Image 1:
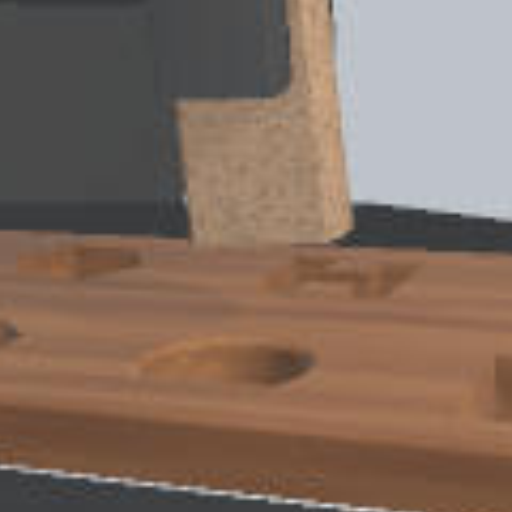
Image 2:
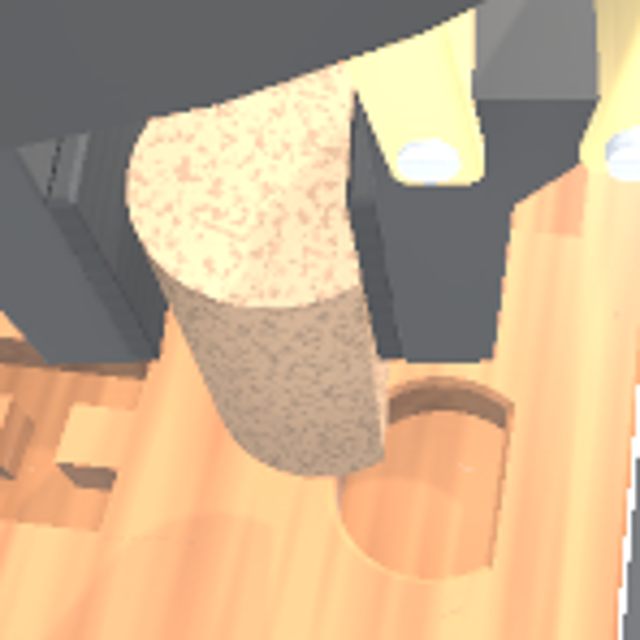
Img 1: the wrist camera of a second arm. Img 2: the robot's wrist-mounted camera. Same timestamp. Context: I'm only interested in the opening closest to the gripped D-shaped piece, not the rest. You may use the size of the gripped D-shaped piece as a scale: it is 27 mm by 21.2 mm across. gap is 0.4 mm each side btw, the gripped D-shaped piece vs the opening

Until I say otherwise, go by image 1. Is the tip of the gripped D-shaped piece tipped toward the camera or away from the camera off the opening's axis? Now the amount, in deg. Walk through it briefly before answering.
If it were straight, the gripped D-shaped piece would be seen about 77° from end-on
It's seen about 75° from end-on
Its tail end leans 77 - 75 = 2° toward the camera, so its tip points away from the camera
Final answer: Away, 2°
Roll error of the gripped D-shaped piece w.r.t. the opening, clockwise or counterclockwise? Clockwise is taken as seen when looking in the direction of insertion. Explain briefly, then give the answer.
Across its tip, its midline runs from (193, 233) to (350, 228)
Matched to the opening, that would run from (197, 230) to (348, 231)
So it's rolled about 8° counterclockwise
Final answer: Counterclockwise
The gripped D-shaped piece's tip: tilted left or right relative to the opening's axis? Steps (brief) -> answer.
Tip at (271, 231)
20 mm back along its center line: (257, 113)
If it were straight, that would be at (263, 111)
The difference has a component of 6.4 px left
At about 6.09 px/mm, that's 6.4 / 6.09 = 1.1 mm
Its tail end leans asin(1.1 / 20) = 3° that way, so its tip points right
Final answer: Right
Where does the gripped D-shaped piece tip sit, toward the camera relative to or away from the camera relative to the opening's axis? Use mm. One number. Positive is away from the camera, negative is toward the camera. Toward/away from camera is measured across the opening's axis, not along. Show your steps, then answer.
Image 1: tip at (271, 231), opening at (222, 363)
Image 2: tip at (325, 373), opening at (437, 475)
Let g be the gap along the axis, d the offset away from image 1's camera, and s the offset to the right in image 1
s ≈ 9.3 mm
In image 1 it looks 20.9 mm out along the axis: 0.96 g + 0.29 d = 20.9
In image 2 it looks -11.7 mm across the axis (right is positive): -0.99 d - 0.11 s = -11.7
Solving: g = 18.5 mm, d = 10.8 mm
Final answer: 10.8
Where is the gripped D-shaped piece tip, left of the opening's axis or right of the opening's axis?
Right
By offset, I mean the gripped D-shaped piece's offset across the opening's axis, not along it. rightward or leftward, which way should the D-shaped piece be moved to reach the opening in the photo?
leftward
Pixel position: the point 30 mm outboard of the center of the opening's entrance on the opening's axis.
(210, 179)
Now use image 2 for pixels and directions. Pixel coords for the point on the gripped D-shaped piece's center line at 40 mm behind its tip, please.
(284, 198)
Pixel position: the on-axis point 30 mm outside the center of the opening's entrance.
(422, 375)
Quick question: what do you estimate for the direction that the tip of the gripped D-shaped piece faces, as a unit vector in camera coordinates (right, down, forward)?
[-0.05, 0.44, 0.90]
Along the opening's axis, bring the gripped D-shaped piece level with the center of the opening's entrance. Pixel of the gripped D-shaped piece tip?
(343, 434)
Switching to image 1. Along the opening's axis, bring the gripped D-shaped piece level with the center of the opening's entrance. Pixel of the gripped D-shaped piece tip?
(277, 341)
